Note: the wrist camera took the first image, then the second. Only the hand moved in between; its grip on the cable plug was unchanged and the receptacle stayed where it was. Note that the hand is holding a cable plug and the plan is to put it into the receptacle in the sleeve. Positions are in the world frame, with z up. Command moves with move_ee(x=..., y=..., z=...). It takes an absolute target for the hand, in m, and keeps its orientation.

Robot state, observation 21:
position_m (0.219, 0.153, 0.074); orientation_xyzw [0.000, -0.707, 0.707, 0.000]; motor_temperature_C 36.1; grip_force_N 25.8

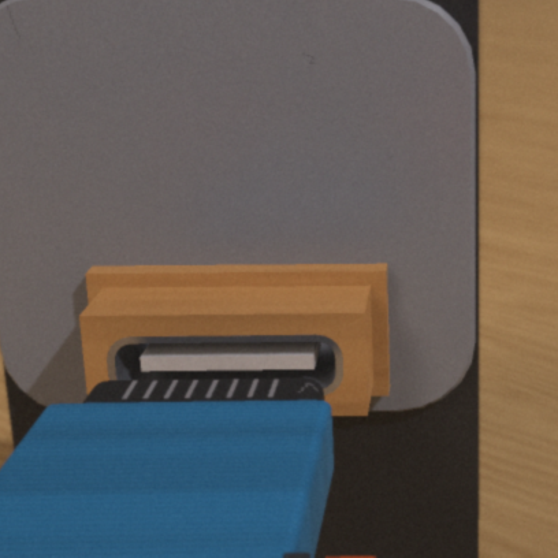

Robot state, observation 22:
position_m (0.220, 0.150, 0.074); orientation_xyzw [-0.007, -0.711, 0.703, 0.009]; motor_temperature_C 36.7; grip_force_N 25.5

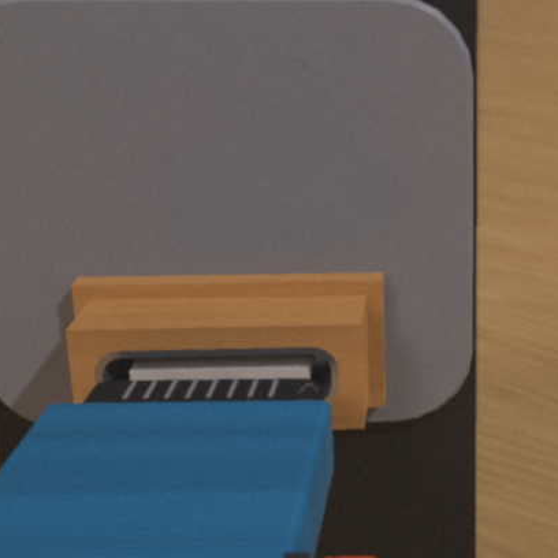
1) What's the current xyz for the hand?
(0.220, 0.150, 0.074)
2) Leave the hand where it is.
move_ee(x=0.220, y=0.150, z=0.074)
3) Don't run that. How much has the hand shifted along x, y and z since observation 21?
(0.001, -0.003, 0.000)
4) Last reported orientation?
[-0.007, -0.711, 0.703, 0.009]
